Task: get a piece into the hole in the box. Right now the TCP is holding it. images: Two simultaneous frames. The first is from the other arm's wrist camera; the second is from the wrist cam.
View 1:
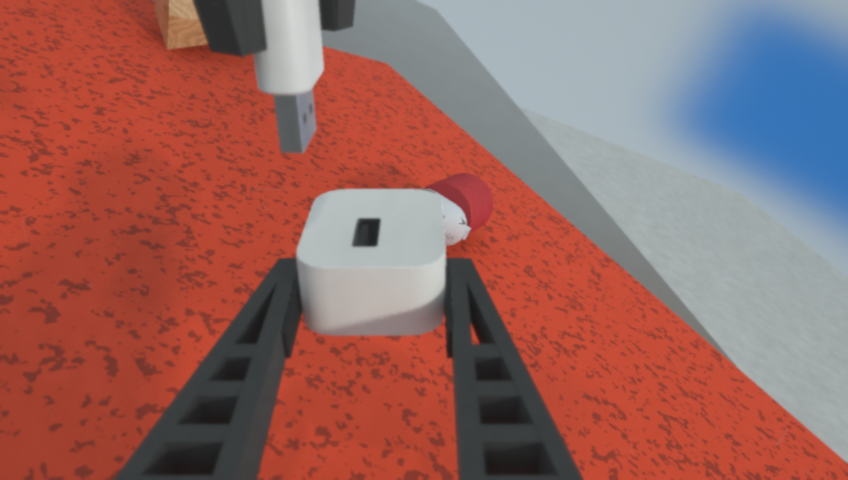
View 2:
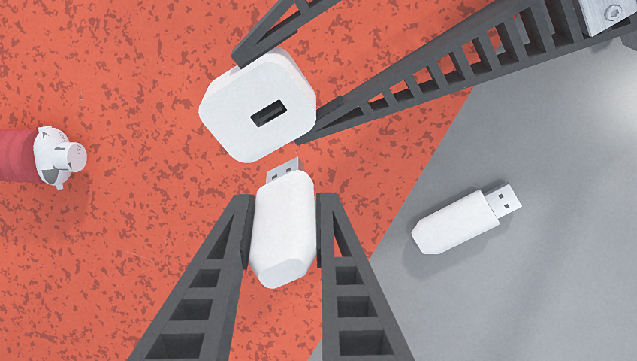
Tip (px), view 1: (299, 141)
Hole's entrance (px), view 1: (366, 231)
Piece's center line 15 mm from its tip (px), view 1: (290, 64)
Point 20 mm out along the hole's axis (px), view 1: (362, 141)
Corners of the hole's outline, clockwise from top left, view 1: (357, 218), (381, 218), (377, 246), (351, 246)
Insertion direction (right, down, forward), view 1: [0.00, 0.88, 0.48]
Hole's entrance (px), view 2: (268, 113)
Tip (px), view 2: (285, 169)
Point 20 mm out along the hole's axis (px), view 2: (263, 141)
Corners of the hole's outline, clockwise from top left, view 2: (249, 116), (279, 98), (288, 110), (258, 128)
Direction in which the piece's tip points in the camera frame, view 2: [-0.04, -0.53, 0.84]
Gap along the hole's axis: 20.0 mm
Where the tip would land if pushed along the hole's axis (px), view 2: (288, 139)
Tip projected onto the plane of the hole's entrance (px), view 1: (308, 232)

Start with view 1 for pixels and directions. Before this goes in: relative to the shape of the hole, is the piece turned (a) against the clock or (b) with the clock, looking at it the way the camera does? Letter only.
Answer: b

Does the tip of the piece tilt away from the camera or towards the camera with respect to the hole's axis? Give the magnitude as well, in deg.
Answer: 3° away

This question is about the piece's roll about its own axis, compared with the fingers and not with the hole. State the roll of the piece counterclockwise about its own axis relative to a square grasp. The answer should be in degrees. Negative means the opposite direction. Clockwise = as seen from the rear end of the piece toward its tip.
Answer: 27
